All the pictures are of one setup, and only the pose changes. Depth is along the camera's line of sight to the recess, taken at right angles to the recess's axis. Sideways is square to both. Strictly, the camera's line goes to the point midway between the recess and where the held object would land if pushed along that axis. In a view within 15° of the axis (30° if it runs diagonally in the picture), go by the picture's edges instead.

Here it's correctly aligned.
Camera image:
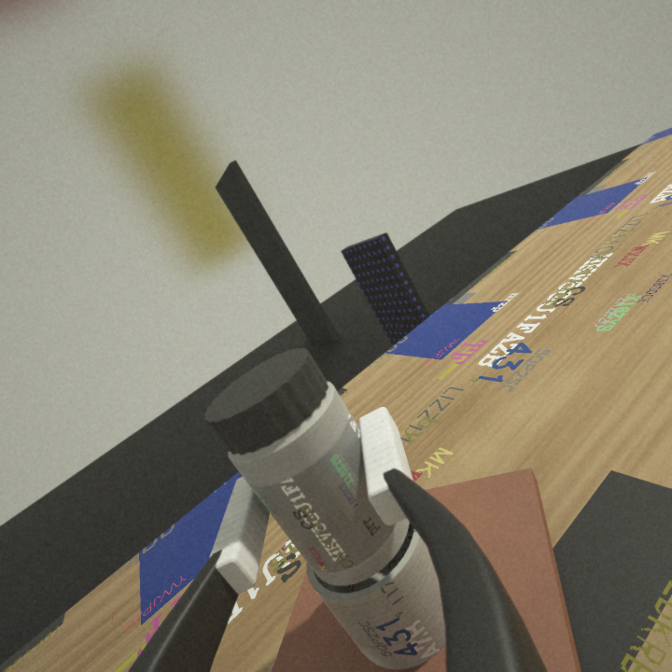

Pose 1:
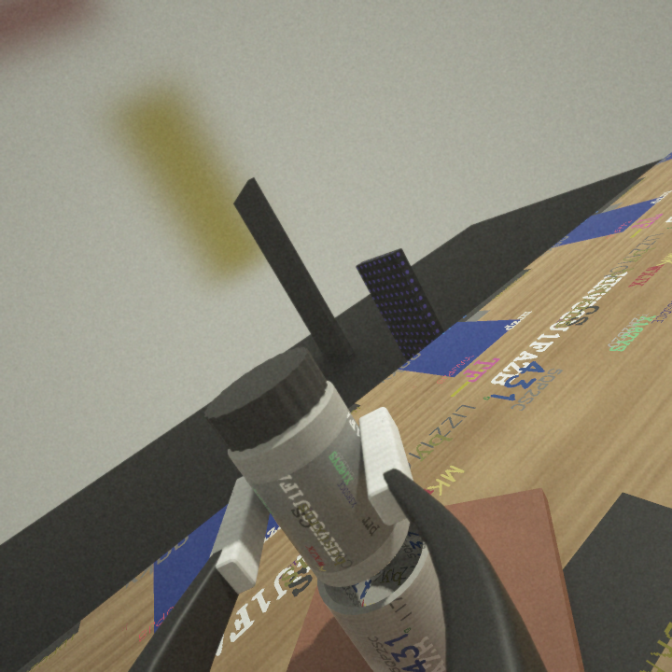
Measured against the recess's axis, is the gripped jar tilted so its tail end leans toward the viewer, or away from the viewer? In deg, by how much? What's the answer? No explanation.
0.6° toward
